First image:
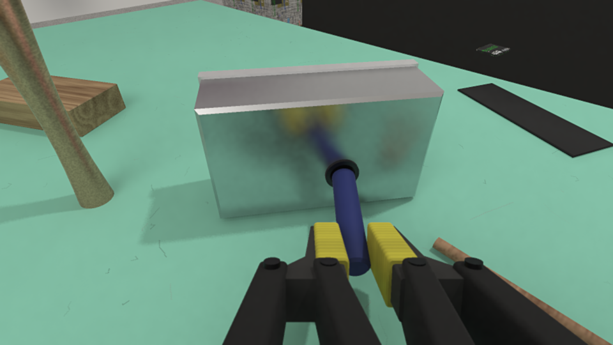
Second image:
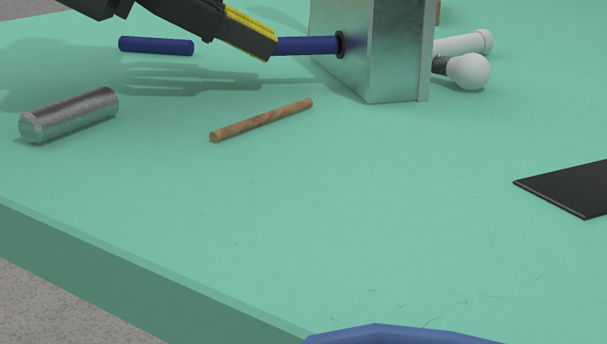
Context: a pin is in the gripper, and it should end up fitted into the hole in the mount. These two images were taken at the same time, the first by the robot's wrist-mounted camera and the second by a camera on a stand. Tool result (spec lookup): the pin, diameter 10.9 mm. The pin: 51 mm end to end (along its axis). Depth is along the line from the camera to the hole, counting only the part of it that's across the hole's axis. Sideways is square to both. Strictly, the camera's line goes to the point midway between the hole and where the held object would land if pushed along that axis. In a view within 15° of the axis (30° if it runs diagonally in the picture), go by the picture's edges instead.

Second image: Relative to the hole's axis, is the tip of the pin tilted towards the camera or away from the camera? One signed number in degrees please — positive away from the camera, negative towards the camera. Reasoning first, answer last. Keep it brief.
Tip at (336, 44)
30 mm back along its center line: (285, 46)
If it were straight, that would be at (287, 47)
The difference has a component of 2.2 px away from the camera
At about 0.47 px/mm, that's 2.2 / 0.47 = 4.7 mm
Its rear end leans asin(4.7 / 30) = 9° that way, so its tip points towards the camera
Final answer: -9
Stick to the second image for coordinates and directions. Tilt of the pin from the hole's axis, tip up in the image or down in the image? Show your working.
Tip at (336, 44)
30 mm back along its center line: (285, 46)
If it were straight, that would be at (287, 47)
The difference has a component of 1.4 px up in the image
At about 1.76 px/mm, that's 1.4 / 1.76 = 0.8 mm
Its rear end leans asin(0.8 / 30) = 2° that way, so its tip points down in the image
Final answer: Down
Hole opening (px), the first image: (342, 175)
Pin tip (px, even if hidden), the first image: (343, 176)
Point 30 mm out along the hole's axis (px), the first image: (360, 220)
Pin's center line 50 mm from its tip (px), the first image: (355, 265)
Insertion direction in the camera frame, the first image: [-0.16, -0.62, 0.77]
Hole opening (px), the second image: (338, 44)
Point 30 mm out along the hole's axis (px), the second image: (288, 47)
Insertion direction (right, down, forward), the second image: [0.96, -0.10, 0.28]
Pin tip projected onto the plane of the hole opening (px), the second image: (338, 44)
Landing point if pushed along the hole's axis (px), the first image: (342, 175)
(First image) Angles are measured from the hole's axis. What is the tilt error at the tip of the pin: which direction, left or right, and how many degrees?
Right, 9°
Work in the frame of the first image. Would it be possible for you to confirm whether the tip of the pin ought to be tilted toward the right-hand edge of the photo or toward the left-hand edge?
It ought to be tilted toward the left-hand edge.
